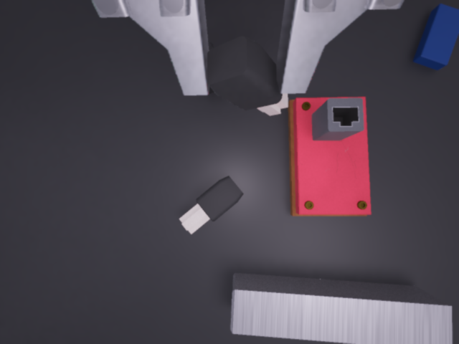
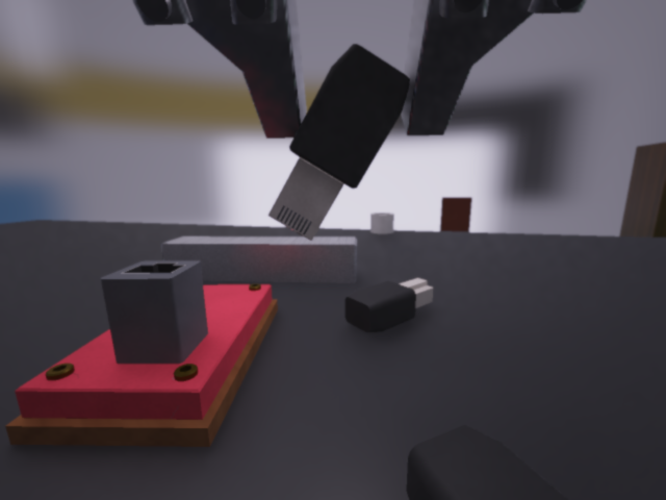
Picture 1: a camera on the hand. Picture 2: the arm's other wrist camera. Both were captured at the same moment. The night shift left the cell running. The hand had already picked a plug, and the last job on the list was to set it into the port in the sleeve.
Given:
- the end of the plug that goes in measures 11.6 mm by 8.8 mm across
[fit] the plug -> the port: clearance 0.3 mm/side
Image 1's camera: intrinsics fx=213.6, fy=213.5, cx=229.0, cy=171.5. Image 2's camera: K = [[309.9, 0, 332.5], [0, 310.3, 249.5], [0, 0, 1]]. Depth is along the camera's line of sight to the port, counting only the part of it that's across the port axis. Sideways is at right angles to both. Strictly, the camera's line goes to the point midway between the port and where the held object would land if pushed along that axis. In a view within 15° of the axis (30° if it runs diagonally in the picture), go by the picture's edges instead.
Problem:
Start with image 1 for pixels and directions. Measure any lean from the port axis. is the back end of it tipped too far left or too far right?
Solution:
left
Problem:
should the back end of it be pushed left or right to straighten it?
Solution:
right
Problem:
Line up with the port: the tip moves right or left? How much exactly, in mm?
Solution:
Right, 36.2 mm
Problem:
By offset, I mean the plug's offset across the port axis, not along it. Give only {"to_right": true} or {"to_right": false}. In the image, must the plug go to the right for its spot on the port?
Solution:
{"to_right": true}
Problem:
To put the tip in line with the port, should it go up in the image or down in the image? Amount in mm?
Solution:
Down, 2.1 mm
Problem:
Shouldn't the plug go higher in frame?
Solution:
No
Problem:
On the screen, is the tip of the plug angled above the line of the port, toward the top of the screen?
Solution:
Yes
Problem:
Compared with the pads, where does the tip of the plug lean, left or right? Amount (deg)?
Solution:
Right, 31°
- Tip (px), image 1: (275, 102)
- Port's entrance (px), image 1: (345, 114)
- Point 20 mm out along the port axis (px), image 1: (371, 97)
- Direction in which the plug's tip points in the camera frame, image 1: [0.54, 0.03, 0.84]
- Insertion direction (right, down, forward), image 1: [0.03, 0.07, 1.00]
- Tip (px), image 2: (291, 227)
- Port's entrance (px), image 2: (155, 268)
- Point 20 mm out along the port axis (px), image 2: (143, 189)
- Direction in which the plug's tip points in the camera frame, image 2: [-0.51, 0.84, 0.18]
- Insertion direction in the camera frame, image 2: [0.01, 0.98, 0.22]
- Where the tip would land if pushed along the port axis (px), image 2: (293, 270)
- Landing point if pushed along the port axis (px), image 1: (271, 111)
